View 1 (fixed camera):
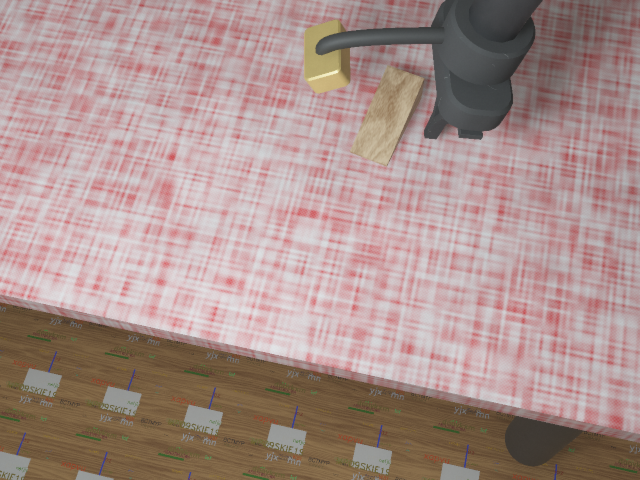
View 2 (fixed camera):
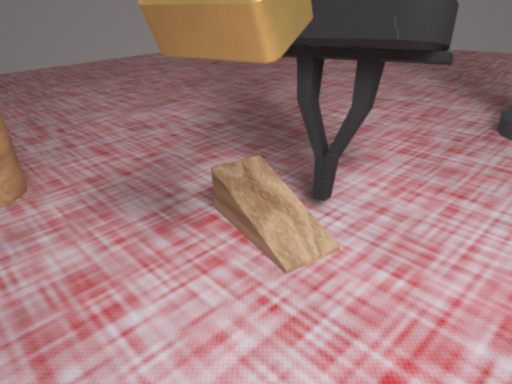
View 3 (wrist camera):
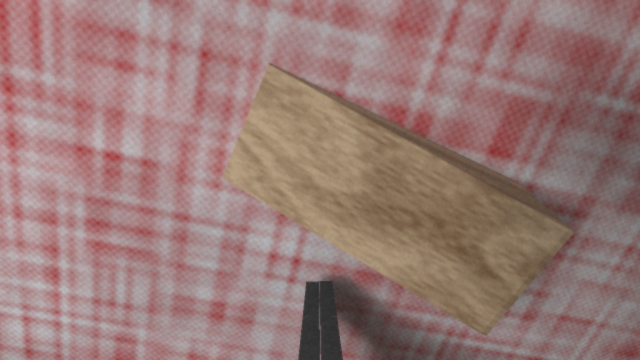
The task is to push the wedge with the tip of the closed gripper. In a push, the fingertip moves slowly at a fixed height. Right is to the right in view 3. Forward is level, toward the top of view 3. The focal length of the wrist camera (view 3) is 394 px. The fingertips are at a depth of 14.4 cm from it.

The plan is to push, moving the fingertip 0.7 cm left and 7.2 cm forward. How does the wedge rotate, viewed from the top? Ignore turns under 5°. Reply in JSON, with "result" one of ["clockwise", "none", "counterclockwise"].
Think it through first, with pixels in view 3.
The push goes from [319, 292] to [296, 94].
In view 3, it goes mostly up.
The center of mass is at [410, 207]. Projected to the push's height, it's at [407, 201].
The push's line passes left of the center of mass.
Pushing up, left of the center of mass, turns it clockwise.
Answer: {"result": "clockwise"}

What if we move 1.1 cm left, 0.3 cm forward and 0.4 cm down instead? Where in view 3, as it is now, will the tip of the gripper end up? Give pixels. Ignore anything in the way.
[289, 279]
